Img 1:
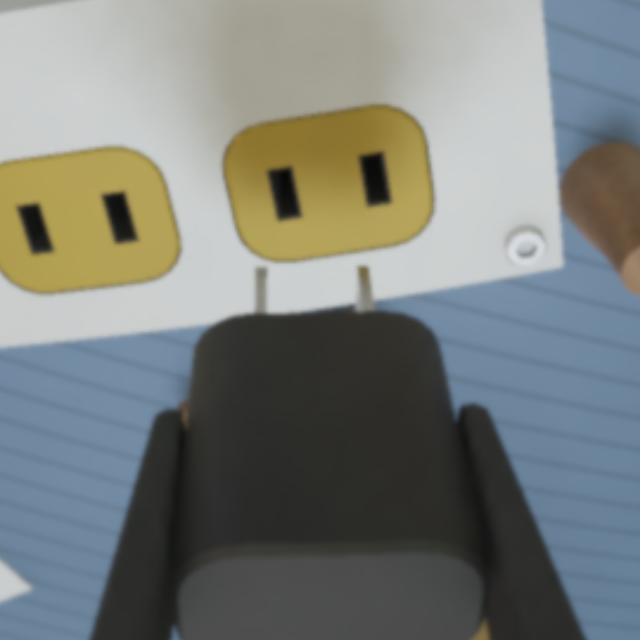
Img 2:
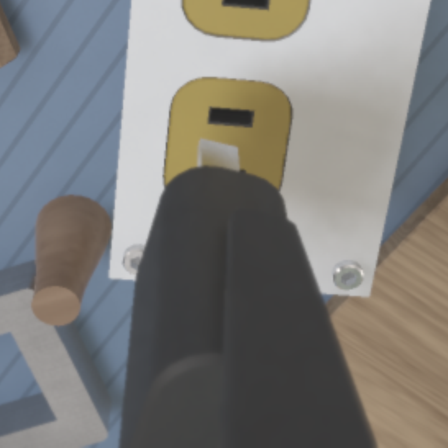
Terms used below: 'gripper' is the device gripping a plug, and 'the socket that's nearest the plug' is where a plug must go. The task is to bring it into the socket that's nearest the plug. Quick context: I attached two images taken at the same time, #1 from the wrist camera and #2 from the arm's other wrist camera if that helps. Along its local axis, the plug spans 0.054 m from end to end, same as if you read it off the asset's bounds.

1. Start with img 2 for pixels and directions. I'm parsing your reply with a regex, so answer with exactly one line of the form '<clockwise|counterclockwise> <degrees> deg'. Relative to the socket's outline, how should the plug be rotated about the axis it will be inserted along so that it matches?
counterclockwise 10 deg

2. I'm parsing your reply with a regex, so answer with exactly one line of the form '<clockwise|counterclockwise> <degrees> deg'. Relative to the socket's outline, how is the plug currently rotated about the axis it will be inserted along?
clockwise 10 deg

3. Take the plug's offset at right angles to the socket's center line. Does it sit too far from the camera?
No.

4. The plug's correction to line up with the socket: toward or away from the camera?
Away

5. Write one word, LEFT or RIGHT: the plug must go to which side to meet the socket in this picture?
RIGHT

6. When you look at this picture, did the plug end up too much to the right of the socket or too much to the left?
left
